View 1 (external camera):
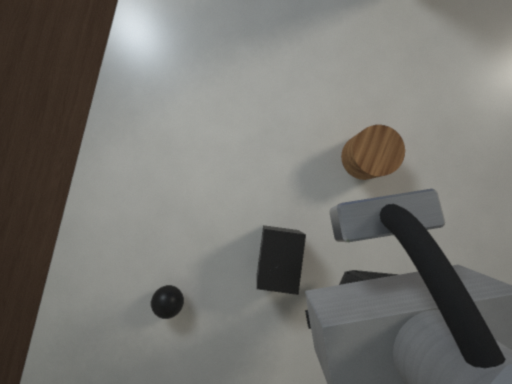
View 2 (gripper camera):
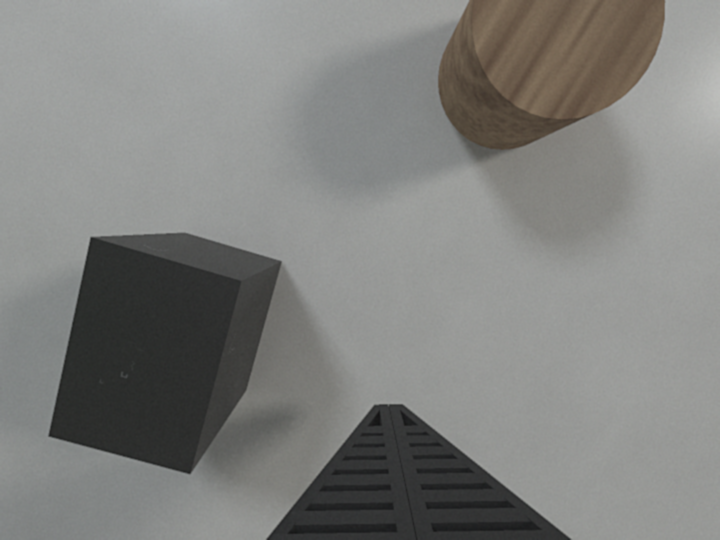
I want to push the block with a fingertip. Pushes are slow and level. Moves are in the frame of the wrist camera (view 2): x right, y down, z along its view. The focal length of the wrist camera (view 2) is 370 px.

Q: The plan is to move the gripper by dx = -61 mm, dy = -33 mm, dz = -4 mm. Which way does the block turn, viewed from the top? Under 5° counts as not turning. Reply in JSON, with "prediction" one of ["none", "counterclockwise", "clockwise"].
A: {"prediction": "counterclockwise"}

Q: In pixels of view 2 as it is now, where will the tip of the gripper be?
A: [205, 318]

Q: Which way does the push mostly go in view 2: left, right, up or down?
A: left

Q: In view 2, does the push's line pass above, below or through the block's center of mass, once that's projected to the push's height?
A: Above it
